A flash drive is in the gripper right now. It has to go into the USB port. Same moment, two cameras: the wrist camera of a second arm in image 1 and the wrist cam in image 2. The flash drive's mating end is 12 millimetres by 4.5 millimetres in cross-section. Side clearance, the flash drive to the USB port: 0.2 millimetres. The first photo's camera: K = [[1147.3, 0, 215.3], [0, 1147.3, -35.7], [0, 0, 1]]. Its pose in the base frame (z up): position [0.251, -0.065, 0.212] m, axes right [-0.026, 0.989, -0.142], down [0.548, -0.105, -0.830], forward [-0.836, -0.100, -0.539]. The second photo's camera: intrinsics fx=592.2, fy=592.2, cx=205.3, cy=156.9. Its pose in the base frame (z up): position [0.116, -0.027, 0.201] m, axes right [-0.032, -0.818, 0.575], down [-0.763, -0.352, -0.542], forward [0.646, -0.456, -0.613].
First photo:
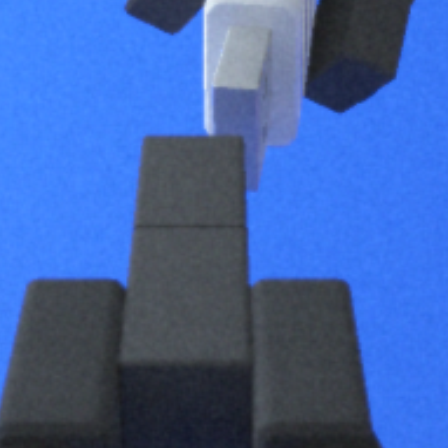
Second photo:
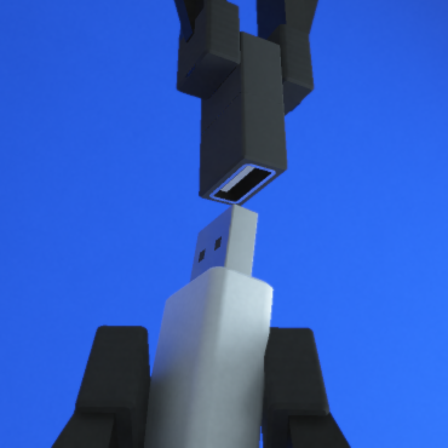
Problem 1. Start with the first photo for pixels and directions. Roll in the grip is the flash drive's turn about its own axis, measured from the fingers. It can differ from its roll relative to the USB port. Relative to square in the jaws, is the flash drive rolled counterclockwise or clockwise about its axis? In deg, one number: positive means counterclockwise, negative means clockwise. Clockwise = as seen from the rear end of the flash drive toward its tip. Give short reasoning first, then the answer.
Across its tip, its midline runs from [211, 138] to [258, 141]
Square in the fingers, that would run from [214, 128] to [255, 151]
So it's rolled about 29° clockwise
Answer: -29
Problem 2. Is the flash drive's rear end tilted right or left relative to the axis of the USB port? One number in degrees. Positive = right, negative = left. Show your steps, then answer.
Tip at [234, 139]
20 mm back along its center line: [259, 39]
If it were straight, that would be at [232, 40]
The difference has a component of 27.4 px right
At about 9.02 px/mm, that's 27.4 / 9.02 = 3.0 mm
Its rear end leans asin(3.0 / 20) = 9° that way, so its tip points left
Answer: +9
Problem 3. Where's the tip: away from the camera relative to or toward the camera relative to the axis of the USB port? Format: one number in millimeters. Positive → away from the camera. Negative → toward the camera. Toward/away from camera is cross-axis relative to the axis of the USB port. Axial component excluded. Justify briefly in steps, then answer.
The first photo: tip at [234, 139], USB port at [193, 210]
The second photo: tip at [227, 222], USB port at [241, 184]
Let g be the gap along the axis, d the offset away from the first photo's camera, and s the offset to the right in the first photo
s ≈ 3.8 mm
In the first photo it looks 6.6 mm out along the axis: 0.59 g - 0.81 d + 0.02 s = 6.6
In the second photo it looks 6.0 mm out along the axis: 0.88 g + 0.42 d - 0.25 s = 6.0
Solving: g = 8.7 mm, d = -1.7 mm
Answer: -1.7
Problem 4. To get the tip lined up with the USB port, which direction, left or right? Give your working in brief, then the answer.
Tip at [234, 139], USB port at [193, 210]
Gap along the axis ≈ 8.8 mm
Pushed straight in, it lands at [236, 194]
Its miss has a component of 42.6 px right
Scale that way ≈ 11.3 px/mm
Offset = 42.6 / 11.3 = 3.8 mm
Answer: Left
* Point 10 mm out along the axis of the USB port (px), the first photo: [195, 147]
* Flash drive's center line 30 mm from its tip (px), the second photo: [198, 421]
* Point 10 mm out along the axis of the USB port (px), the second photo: [242, 238]
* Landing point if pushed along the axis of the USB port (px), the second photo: [226, 175]
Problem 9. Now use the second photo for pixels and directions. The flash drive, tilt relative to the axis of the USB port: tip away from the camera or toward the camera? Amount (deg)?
Away, 5°
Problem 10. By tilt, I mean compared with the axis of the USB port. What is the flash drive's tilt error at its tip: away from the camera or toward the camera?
The tip is off by 5° away from the camera.
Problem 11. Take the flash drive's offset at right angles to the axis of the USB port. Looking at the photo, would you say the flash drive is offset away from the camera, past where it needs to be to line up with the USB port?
No
